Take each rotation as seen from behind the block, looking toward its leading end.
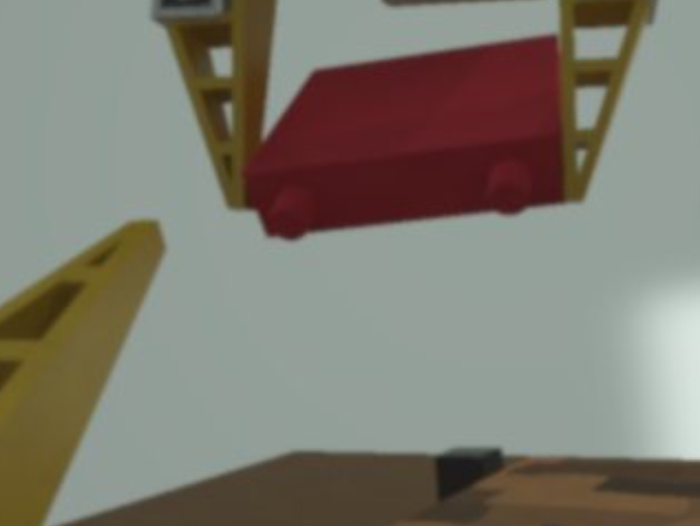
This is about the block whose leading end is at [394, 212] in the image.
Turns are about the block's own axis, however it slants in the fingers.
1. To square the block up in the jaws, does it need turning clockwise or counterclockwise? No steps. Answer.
counterclockwise
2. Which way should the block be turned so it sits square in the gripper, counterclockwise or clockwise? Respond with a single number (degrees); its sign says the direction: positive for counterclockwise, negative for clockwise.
5
